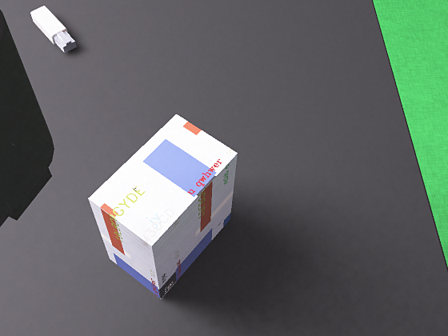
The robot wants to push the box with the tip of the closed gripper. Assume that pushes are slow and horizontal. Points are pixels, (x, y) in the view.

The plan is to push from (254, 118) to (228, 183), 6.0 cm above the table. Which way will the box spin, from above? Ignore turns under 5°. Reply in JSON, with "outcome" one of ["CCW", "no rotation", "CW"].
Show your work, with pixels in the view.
In the view, it goes mostly down.
The center of mass is at (168, 210). Projected to the push's height, it's at (166, 193).
The push's line passes right of the center of mass.
Pushing down, right of the center of mass, turns it clockwise.
Answer: {"outcome": "CW"}
